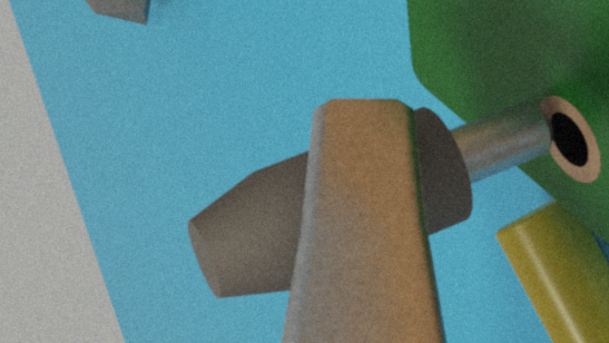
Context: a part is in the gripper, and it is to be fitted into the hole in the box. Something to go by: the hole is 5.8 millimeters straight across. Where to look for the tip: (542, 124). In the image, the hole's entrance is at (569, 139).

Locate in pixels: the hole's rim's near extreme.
(582, 132)
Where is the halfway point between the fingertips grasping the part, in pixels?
(364, 175)
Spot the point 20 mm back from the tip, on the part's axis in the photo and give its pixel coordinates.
(356, 198)
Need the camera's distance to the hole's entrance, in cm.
13.2 cm
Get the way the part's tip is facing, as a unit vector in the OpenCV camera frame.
[0.89, -0.35, 0.29]
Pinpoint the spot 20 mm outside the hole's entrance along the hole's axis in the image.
(396, 232)
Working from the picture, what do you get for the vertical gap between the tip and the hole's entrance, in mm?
1.3
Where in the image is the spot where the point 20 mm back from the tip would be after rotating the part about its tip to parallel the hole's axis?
(369, 215)
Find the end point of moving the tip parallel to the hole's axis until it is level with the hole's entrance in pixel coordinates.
(553, 118)
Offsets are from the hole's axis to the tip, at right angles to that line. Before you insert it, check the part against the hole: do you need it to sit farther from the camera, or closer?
Closer
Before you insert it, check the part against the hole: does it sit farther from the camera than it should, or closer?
Farther
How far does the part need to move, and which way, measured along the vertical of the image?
2.5 mm toward the bottom
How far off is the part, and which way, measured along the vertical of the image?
2.5 mm toward the top
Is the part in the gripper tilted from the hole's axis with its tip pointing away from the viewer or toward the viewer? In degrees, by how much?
4 deg toward
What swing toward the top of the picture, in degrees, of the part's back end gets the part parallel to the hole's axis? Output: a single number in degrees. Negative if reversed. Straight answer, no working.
-6
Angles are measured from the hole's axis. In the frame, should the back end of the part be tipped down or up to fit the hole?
down
